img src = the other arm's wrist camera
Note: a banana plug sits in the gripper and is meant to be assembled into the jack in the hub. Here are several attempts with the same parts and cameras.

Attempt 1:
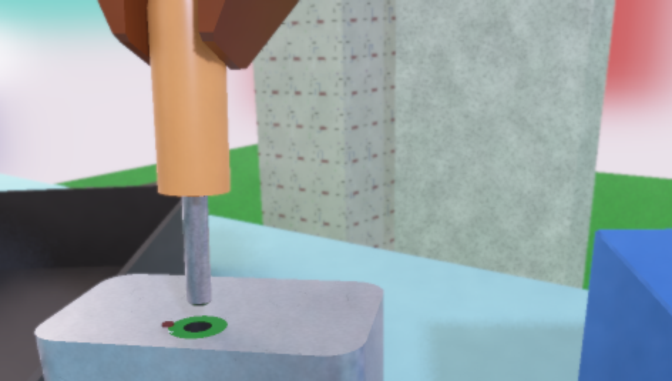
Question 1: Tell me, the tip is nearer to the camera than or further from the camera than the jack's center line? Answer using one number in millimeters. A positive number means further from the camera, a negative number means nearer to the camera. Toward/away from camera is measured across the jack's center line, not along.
+1.3
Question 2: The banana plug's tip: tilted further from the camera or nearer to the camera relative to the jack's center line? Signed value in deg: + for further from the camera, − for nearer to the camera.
-3
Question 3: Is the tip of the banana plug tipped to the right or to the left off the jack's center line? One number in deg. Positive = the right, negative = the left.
-3

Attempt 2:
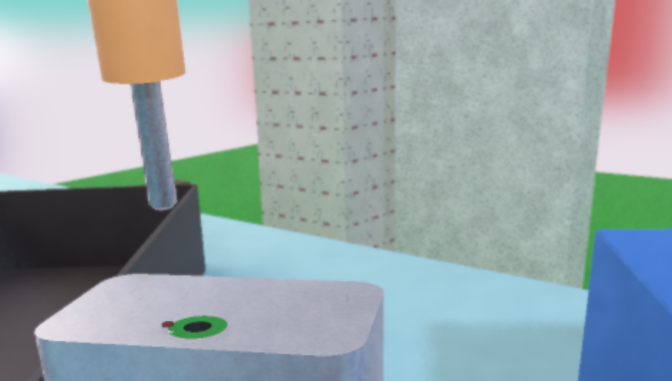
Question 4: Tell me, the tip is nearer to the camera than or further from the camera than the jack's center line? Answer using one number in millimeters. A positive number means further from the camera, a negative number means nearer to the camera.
-4.9
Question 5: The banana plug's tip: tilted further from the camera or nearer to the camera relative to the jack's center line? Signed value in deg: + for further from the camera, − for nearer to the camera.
+6
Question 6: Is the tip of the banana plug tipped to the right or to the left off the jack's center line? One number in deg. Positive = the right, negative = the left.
+2

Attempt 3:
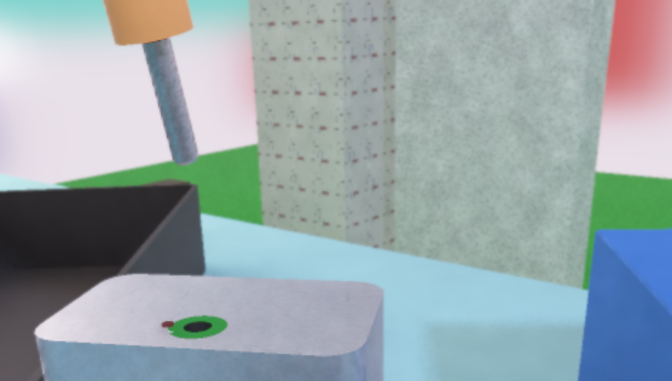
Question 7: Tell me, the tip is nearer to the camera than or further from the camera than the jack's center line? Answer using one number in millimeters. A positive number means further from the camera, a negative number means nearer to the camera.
+1.7
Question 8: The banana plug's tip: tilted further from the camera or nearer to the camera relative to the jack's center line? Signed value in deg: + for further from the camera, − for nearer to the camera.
+7
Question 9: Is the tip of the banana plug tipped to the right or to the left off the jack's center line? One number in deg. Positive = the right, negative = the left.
+8

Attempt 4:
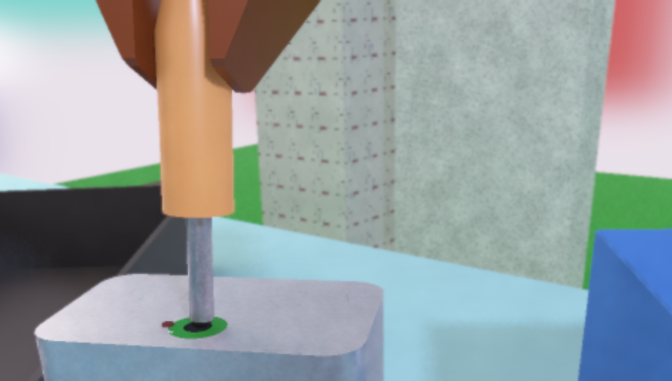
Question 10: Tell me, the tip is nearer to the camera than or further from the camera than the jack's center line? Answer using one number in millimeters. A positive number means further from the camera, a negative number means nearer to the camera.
+1.2
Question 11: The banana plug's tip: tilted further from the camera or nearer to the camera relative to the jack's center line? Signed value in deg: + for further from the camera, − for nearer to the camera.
-3
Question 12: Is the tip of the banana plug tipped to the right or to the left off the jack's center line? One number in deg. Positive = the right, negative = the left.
-4
